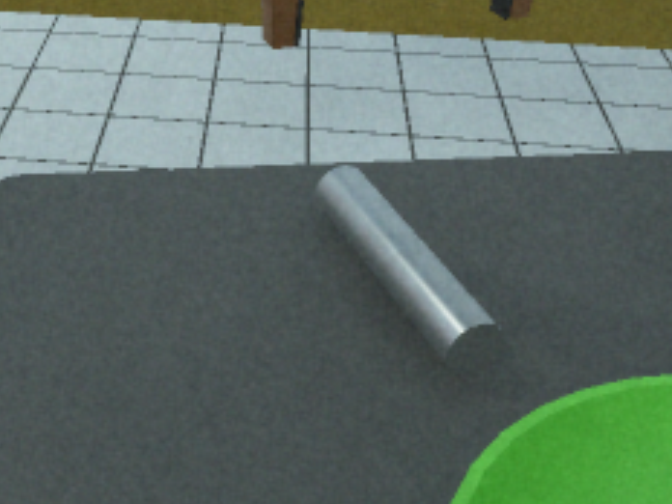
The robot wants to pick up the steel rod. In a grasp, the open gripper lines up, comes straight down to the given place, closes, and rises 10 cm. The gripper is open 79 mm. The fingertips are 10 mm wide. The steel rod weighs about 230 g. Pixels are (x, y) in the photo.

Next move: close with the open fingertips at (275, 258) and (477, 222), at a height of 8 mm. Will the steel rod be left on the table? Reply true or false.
false
